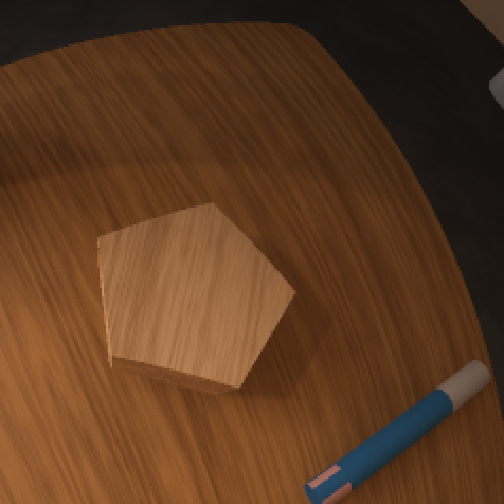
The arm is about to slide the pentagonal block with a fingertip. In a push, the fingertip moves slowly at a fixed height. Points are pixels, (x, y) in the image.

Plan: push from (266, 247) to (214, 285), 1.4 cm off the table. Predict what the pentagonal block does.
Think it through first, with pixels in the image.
In the image, it goes mostly left.
The center of mass is at (185, 302).
The push's line passes through the center of mass.
Pushing left, through the center of mass, slides it with almost no turn.
Answer: It slides along with almost no turn.
